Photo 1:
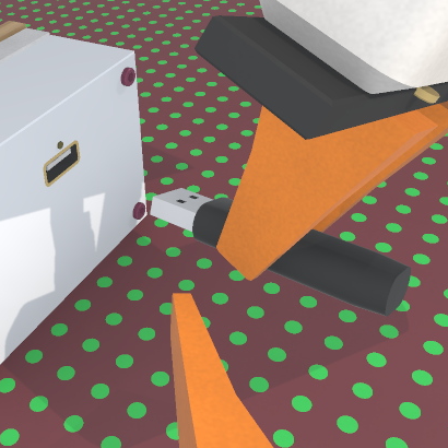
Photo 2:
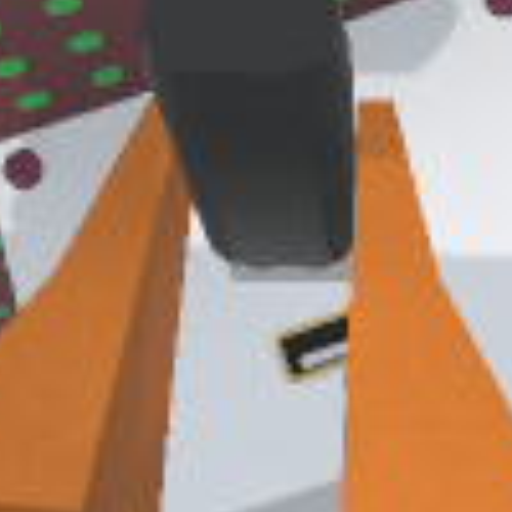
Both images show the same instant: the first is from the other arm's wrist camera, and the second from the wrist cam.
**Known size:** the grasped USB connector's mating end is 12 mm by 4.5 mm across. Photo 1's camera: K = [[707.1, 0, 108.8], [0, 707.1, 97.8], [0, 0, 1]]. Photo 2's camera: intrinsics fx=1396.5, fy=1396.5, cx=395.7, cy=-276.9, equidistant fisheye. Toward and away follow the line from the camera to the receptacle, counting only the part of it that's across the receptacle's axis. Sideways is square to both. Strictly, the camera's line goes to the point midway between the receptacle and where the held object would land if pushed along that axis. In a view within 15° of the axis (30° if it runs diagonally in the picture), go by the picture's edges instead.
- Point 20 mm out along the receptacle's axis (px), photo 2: [311, 300]
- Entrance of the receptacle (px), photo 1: [62, 163]
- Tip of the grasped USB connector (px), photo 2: [291, 261]
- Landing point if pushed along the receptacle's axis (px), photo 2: [331, 330]
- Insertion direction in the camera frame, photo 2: [0.09, 0.62, 0.78]
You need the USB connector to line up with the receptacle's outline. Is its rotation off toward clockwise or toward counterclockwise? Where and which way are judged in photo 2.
It's off toward clockwise.
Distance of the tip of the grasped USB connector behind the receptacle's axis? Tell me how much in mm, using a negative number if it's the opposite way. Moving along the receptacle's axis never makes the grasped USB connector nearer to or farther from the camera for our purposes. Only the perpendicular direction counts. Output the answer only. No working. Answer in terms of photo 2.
1.4
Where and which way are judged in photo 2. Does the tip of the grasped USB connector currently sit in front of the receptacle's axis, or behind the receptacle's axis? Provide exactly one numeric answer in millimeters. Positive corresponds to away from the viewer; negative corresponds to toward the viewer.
1.4
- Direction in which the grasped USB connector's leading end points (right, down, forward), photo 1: [-0.76, -0.23, 0.60]
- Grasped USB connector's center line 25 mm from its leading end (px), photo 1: [261, 237]
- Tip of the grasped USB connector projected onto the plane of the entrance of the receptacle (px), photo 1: [62, 167]
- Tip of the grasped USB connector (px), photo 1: [165, 200]
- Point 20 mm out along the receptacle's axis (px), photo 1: [127, 183]
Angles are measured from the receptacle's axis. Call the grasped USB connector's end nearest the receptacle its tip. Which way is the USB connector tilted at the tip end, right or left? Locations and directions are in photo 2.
Left
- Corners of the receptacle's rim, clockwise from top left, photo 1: [45, 166], [75, 142], [78, 159], [47, 184]
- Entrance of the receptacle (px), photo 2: [335, 341]
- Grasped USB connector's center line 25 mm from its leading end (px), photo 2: [272, 173]
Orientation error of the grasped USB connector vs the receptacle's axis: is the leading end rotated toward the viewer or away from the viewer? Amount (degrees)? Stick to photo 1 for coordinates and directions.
4 degrees away
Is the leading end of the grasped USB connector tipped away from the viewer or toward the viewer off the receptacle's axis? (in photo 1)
Away
